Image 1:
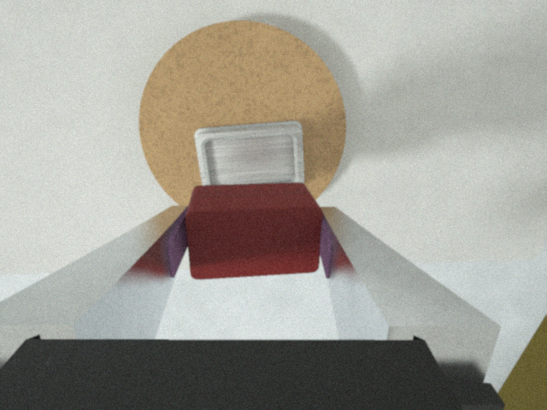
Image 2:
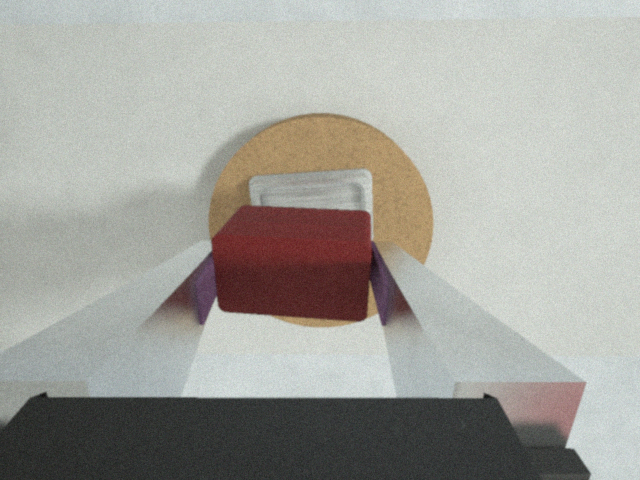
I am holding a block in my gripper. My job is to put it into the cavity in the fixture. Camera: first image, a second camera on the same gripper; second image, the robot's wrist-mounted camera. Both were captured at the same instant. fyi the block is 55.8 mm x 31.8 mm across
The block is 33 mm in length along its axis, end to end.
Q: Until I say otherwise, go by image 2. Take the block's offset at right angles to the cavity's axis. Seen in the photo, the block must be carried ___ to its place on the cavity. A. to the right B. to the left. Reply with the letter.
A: A

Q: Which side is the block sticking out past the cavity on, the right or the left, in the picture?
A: left

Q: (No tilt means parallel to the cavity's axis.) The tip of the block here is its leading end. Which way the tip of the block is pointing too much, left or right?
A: It points too much to the right.

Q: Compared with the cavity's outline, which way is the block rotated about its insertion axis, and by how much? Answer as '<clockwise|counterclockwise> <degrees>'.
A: clockwise 5

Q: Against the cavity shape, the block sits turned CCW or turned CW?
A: CW

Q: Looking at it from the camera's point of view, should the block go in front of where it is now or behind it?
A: behind

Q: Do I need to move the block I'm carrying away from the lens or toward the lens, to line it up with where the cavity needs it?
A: I need to move it away from the lens.

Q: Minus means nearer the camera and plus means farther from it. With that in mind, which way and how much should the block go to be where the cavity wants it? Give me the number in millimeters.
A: +9.3 mm
